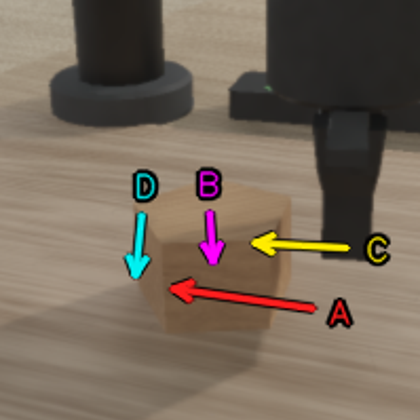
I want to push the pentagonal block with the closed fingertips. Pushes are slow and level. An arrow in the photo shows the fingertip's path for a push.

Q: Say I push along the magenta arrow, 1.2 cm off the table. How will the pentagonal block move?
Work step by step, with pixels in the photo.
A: The push goes from (209, 213) to (213, 261).
In the photo, it goes mostly down.
The center of mass is at (214, 253). Projected to the push's height, it's at (214, 267).
The push's line passes through the center of mass.
Pushing down, through the center of mass, slides it with almost no turn.
Answer: It slides along with almost no turn.
